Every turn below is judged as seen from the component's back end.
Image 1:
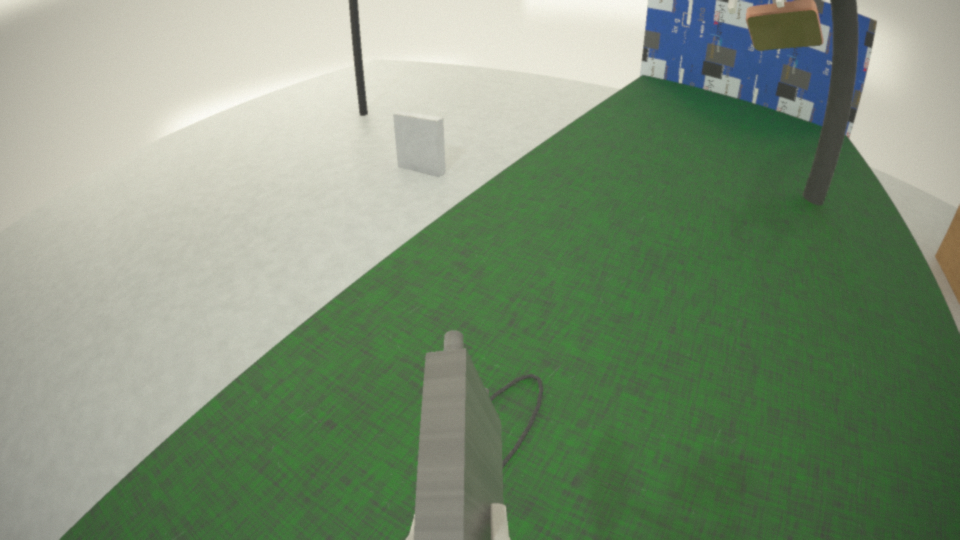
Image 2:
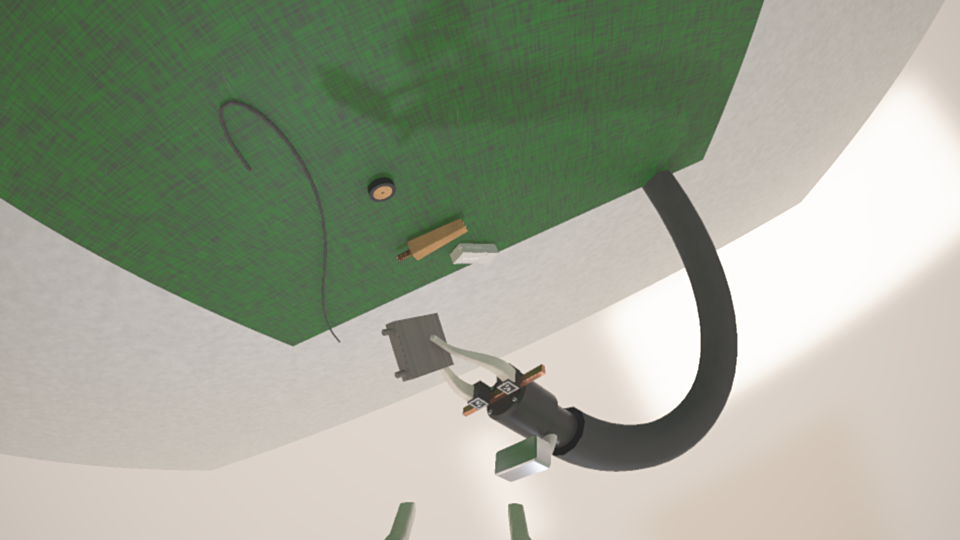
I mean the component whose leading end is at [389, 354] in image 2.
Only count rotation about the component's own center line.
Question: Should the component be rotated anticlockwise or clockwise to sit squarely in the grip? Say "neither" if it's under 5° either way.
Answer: clockwise
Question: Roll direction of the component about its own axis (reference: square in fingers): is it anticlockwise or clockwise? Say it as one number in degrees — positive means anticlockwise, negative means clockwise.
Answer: 13
